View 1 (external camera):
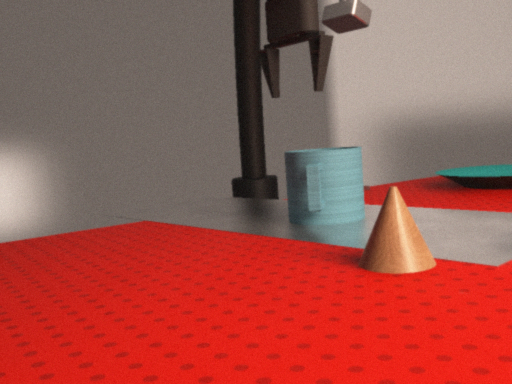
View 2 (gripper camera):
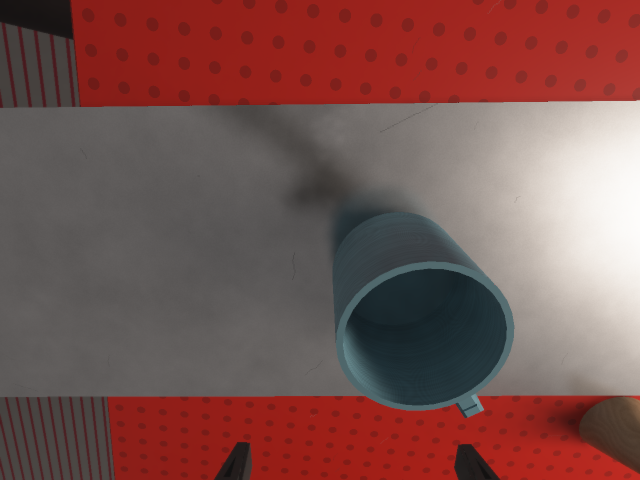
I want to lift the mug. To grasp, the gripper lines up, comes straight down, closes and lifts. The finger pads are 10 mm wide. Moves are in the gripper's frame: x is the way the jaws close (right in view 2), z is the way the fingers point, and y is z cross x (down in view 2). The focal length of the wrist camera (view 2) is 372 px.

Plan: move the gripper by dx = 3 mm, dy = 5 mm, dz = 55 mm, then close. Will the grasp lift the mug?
No
